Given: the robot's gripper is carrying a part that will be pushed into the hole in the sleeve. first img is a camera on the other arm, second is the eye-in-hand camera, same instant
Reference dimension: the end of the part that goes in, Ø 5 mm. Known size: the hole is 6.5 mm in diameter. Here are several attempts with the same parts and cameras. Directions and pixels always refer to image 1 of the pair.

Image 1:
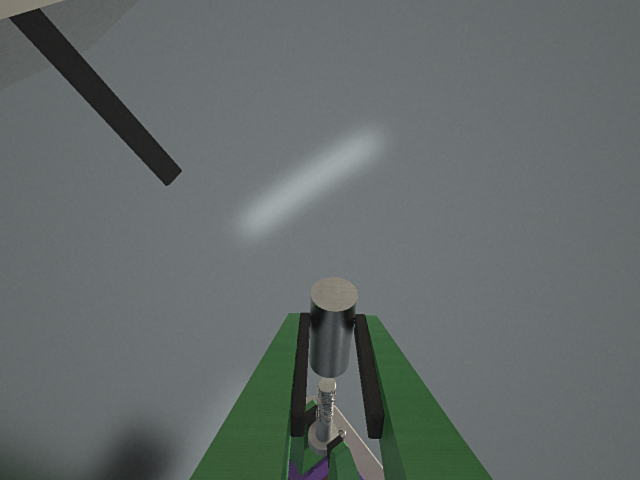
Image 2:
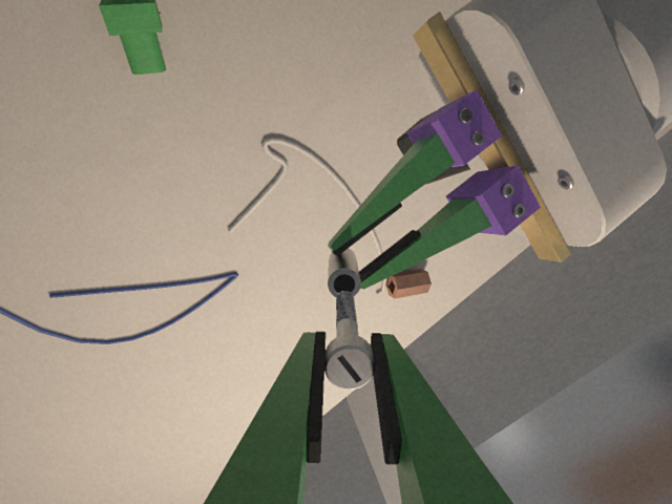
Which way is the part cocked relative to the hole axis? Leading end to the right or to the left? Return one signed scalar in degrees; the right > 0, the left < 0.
0
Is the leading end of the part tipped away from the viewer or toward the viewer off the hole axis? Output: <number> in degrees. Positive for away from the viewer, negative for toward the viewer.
0
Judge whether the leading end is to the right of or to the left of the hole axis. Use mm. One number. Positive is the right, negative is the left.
0.0
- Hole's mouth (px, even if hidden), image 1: [329, 360]

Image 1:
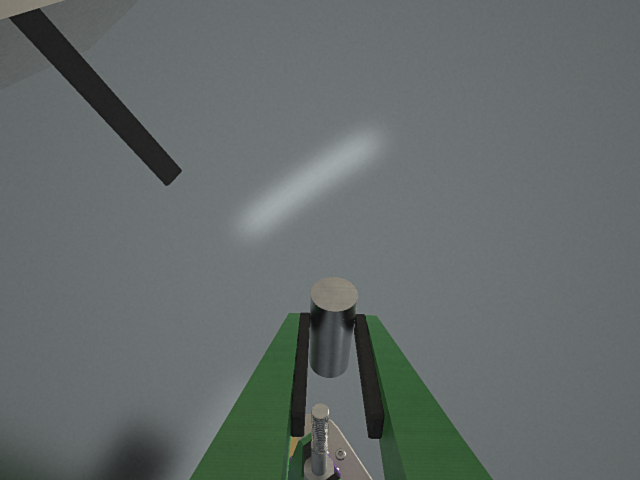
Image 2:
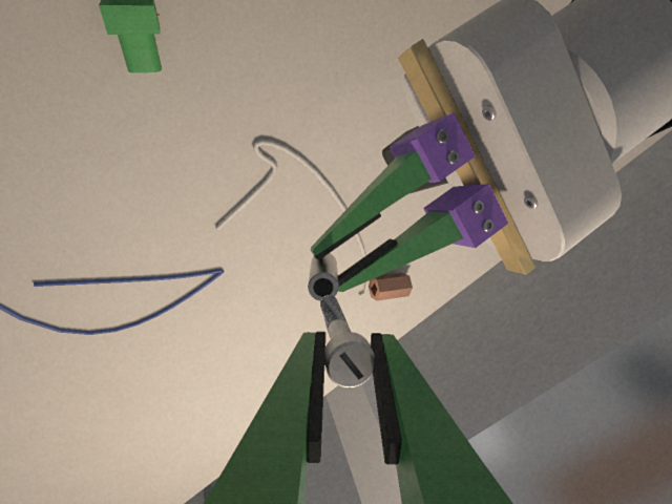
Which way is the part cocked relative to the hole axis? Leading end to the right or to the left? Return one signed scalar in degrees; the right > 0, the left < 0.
-1
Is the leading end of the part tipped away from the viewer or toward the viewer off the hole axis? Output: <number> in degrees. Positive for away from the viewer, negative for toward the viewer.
8
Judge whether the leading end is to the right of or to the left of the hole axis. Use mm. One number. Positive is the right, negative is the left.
-1.3
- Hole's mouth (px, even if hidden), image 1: [329, 360]

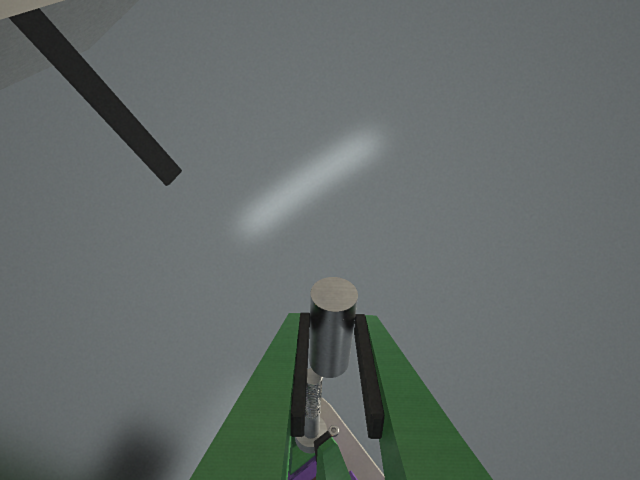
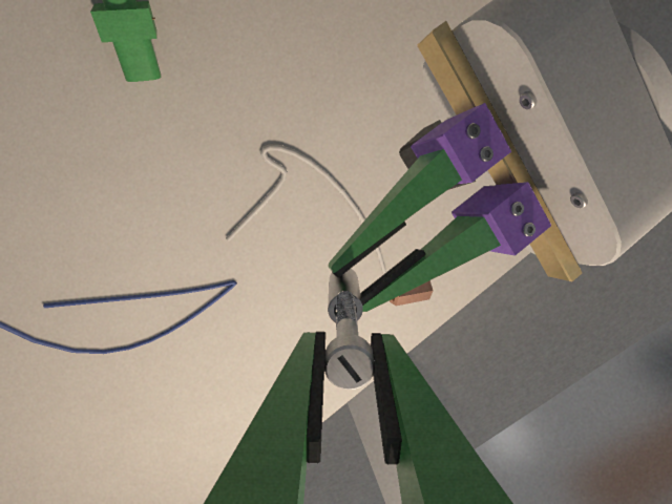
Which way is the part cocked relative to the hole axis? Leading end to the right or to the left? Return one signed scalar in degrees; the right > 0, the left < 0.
0
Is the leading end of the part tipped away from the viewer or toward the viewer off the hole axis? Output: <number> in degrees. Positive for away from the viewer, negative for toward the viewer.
0
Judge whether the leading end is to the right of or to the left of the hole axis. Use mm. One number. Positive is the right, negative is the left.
-3.8
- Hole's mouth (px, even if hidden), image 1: [329, 360]

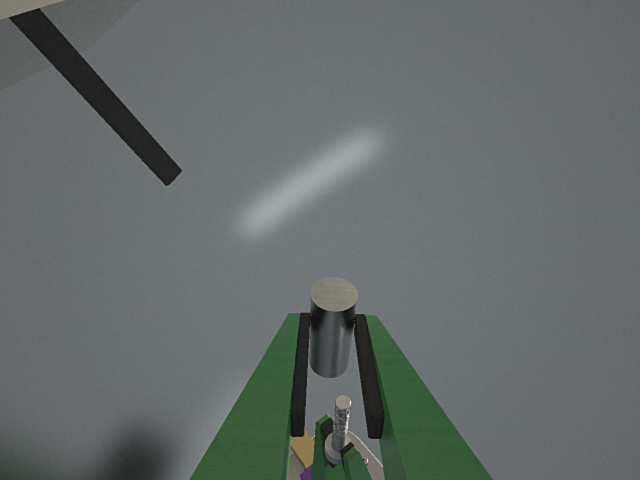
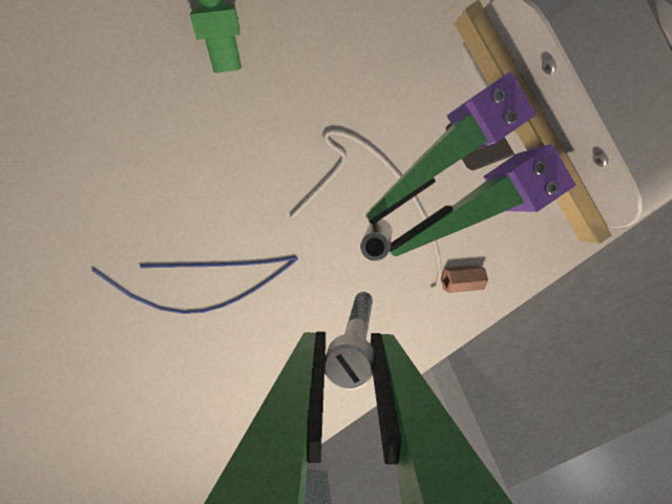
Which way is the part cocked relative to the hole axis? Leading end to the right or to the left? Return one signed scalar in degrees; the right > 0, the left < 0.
-1
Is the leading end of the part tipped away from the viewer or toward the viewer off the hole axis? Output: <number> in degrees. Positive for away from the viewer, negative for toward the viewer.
1
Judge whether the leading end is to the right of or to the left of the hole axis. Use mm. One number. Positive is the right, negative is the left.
5.0
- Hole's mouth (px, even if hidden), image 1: [329, 360]

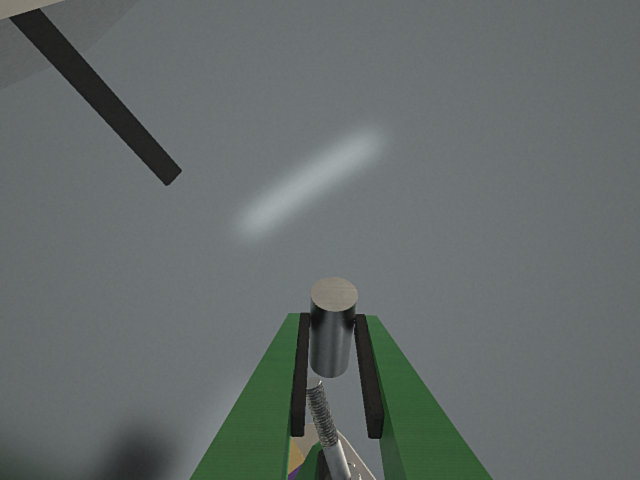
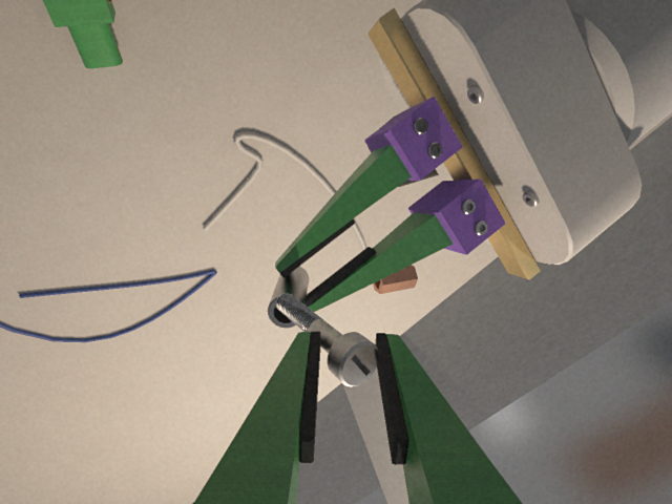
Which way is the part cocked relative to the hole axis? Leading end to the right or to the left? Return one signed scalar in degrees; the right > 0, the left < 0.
-19
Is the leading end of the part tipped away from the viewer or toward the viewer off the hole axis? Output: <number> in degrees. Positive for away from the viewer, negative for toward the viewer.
27
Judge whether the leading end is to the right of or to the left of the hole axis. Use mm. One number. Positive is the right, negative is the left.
-4.1
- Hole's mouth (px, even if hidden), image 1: [329, 360]

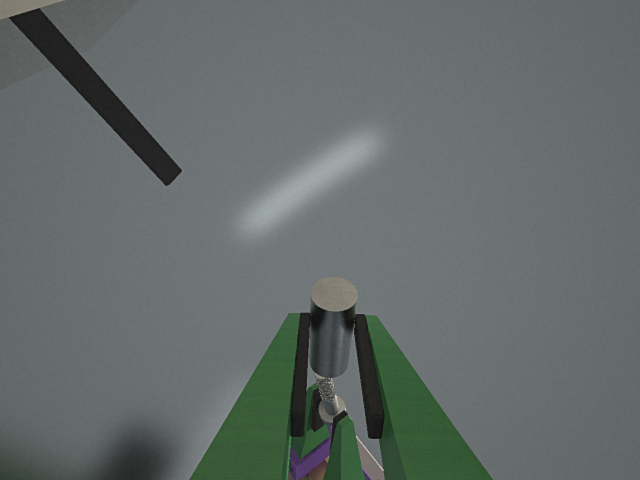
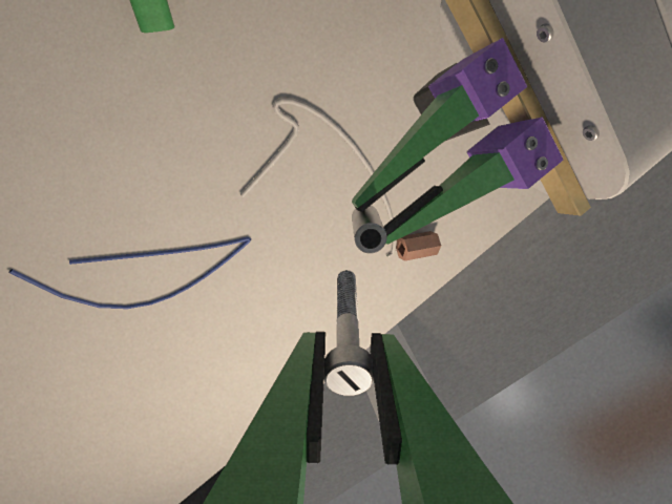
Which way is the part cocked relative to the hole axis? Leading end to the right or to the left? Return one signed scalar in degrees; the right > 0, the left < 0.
-8
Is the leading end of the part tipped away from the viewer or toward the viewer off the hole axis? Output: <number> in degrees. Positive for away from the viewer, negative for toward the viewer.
-7
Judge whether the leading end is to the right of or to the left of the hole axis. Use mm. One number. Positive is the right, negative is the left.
-1.6
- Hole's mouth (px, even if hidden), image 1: [329, 360]
